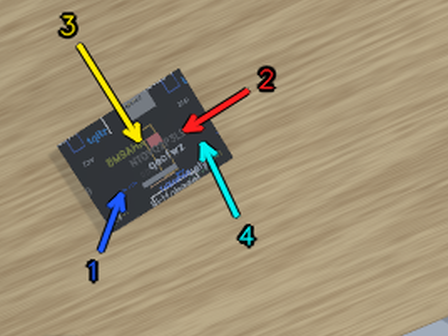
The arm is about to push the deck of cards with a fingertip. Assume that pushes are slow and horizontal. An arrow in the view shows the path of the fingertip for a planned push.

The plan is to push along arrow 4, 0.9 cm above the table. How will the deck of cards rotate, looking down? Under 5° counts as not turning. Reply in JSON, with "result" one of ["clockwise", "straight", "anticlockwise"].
{"result": "anticlockwise"}
